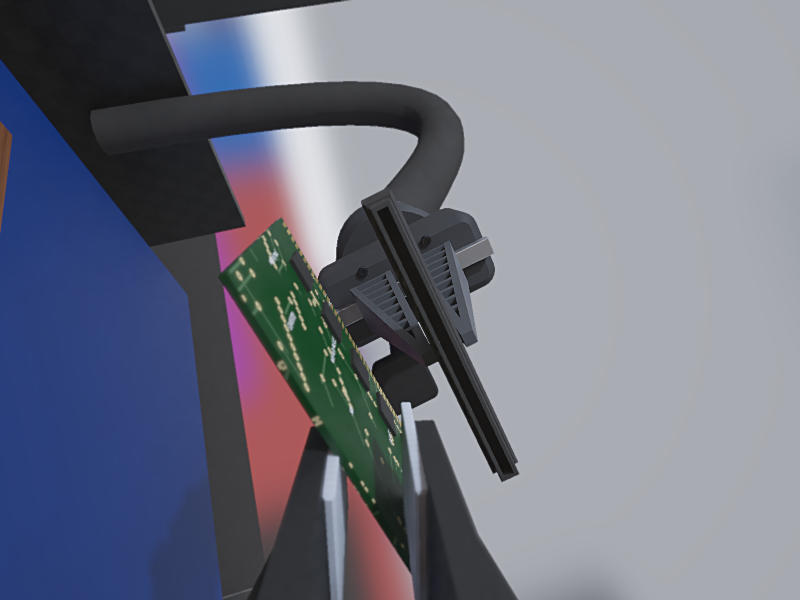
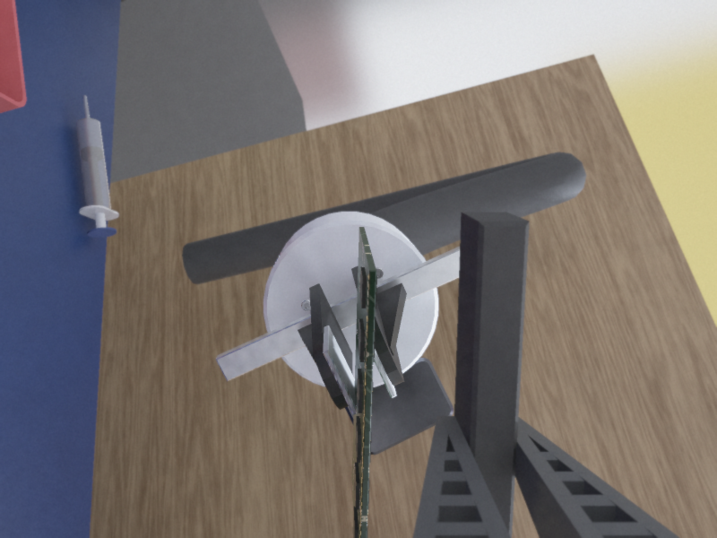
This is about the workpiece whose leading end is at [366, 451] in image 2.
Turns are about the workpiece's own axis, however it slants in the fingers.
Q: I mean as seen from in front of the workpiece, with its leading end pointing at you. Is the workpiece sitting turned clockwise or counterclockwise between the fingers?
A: Clockwise
